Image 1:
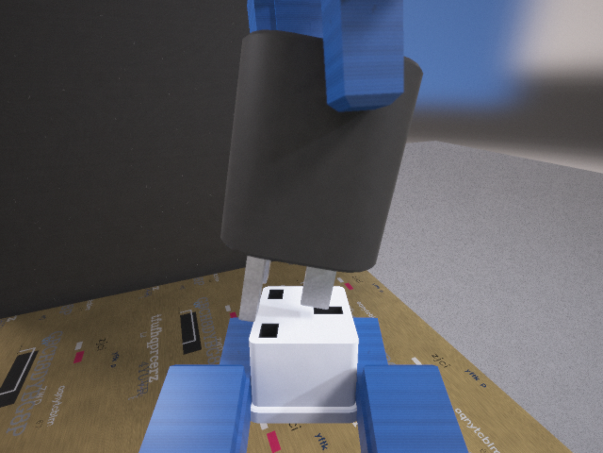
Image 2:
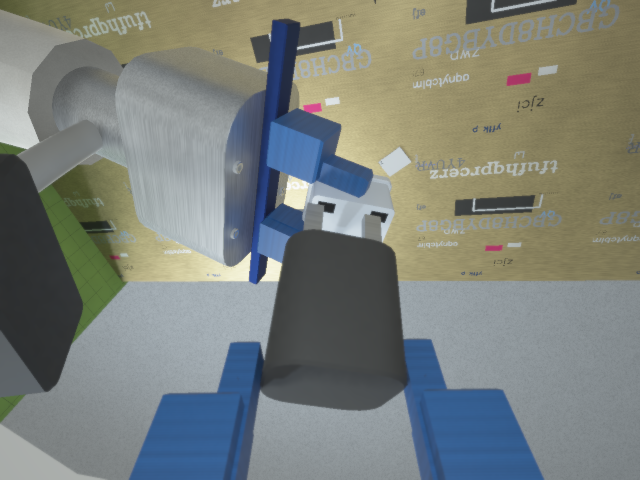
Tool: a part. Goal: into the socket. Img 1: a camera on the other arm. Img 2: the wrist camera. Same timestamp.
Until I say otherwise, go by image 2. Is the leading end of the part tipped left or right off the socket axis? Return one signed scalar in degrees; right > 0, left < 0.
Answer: 3.2

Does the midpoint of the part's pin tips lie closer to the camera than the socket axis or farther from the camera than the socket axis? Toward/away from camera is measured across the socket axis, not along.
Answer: closer

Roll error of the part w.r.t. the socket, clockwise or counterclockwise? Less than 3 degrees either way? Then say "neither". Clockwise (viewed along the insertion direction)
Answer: neither

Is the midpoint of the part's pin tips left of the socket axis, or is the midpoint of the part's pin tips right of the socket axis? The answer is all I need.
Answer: left

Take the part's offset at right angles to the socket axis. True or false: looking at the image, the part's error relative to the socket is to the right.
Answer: False

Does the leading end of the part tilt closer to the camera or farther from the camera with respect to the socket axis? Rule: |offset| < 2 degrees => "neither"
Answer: closer

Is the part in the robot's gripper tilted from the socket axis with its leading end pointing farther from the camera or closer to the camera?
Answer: closer

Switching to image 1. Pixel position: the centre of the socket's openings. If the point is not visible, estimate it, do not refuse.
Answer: (303, 310)

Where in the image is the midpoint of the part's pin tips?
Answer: (288, 300)

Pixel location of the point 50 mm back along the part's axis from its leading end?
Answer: (320, 119)

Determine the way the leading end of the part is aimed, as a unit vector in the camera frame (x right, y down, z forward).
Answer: [-0.17, 0.95, 0.26]

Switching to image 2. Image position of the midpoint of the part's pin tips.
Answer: (337, 228)

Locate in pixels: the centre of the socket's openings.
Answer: (346, 229)

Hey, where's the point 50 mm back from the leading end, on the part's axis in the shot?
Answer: (331, 348)

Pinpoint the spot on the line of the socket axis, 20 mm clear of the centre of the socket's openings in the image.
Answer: (348, 262)

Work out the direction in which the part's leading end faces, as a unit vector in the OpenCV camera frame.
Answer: [0.07, -0.77, 0.64]

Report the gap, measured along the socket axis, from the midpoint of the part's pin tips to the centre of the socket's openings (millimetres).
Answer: 5.9 mm

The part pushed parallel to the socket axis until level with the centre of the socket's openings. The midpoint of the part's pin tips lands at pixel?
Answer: (337, 219)

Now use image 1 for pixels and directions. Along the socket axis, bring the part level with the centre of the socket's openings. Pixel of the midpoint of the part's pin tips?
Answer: (288, 318)
